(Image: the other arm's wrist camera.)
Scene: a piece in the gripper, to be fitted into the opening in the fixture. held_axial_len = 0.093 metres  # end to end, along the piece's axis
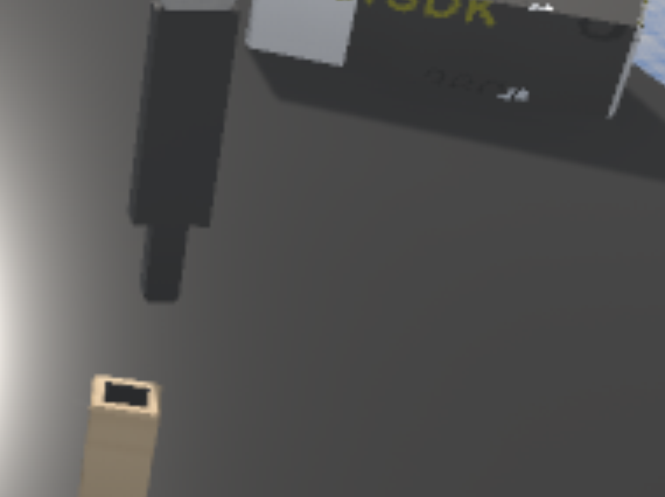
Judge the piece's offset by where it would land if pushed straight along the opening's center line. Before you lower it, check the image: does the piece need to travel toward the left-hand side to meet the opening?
Yes
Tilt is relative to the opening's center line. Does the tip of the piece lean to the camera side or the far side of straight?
It leans to the camera side, by 5°.
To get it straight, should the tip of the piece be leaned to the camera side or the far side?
Lean it 5° to the far side.
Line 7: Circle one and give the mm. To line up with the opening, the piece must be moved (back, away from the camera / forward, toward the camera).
Forward, toward the camera, 15 mm
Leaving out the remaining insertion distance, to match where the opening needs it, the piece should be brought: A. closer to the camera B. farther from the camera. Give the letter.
A
